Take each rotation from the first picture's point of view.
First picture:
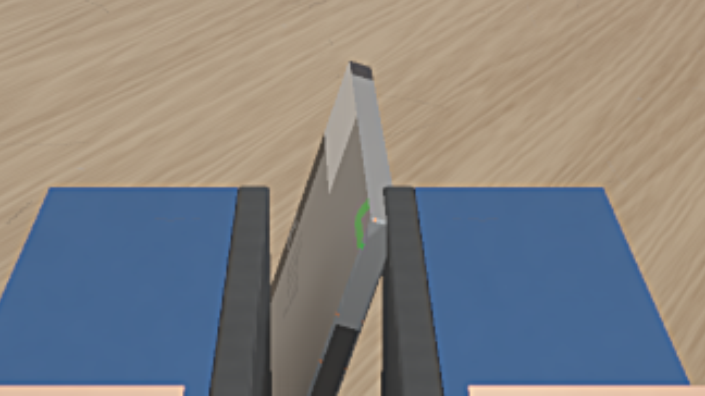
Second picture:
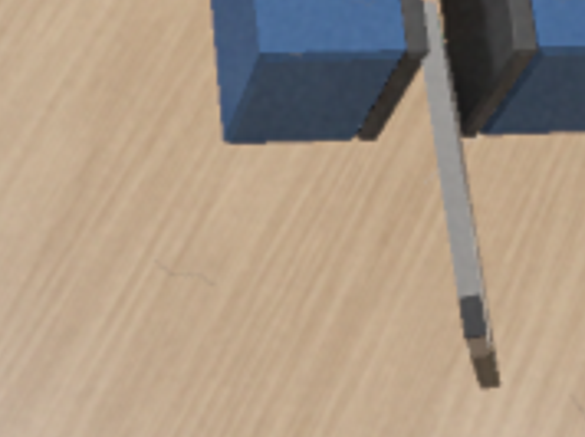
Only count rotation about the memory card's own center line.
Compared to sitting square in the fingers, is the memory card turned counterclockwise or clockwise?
Clockwise
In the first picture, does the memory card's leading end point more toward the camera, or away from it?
Away
